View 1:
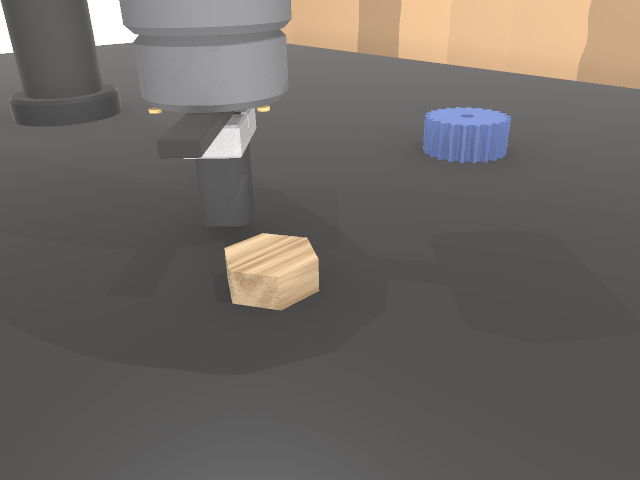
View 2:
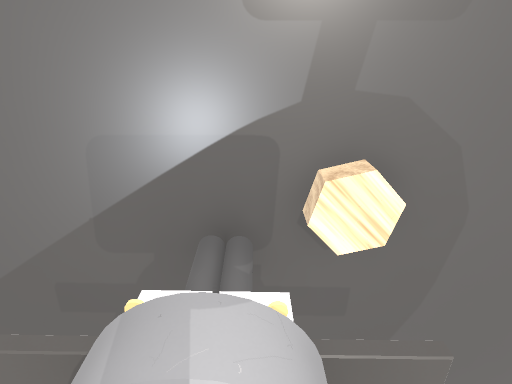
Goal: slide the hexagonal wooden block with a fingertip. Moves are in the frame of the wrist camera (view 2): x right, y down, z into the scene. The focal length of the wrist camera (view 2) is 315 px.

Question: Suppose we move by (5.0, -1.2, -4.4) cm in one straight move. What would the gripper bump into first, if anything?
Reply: Nothing

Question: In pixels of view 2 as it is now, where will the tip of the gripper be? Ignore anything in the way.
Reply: (389, 247)

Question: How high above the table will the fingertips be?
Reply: 4.3 cm

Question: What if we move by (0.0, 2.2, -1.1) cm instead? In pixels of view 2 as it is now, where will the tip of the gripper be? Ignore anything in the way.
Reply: (223, 318)

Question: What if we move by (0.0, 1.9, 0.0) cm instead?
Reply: (225, 303)
